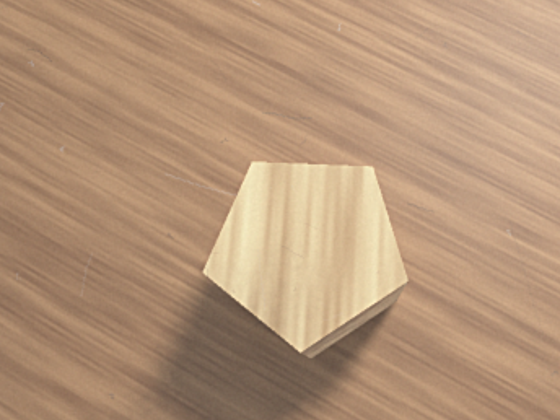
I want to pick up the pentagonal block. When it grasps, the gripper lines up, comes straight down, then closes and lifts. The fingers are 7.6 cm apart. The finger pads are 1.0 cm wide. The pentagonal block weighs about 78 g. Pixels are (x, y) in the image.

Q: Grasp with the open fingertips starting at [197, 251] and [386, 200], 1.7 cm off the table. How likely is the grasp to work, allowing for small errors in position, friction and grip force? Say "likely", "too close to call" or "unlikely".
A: likely
